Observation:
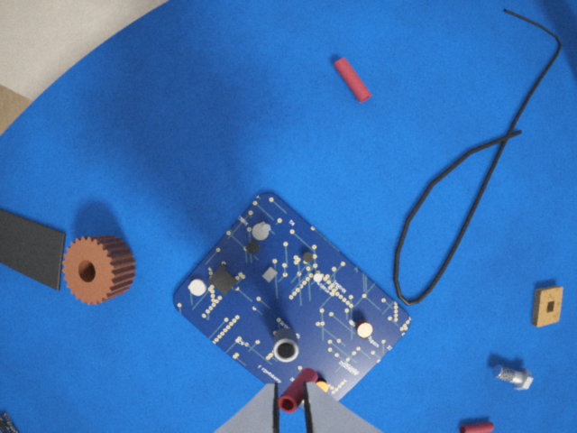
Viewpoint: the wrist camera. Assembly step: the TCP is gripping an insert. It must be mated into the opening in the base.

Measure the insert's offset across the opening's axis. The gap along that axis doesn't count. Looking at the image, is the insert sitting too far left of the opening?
No

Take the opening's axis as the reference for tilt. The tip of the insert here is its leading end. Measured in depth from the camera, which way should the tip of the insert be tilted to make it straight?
Toward the camera

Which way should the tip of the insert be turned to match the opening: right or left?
Left

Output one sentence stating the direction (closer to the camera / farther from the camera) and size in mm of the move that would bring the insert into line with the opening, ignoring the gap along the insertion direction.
Move it 6 mm closer to the camera.
